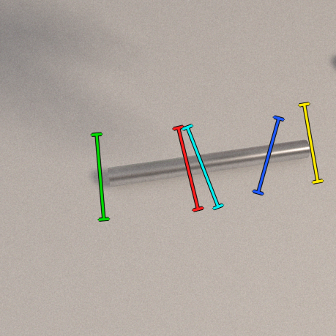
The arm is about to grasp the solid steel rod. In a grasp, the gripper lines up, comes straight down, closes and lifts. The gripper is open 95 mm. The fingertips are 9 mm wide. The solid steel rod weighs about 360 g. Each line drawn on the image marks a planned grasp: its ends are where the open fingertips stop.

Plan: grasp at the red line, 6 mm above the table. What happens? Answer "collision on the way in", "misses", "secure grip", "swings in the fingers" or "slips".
secure grip
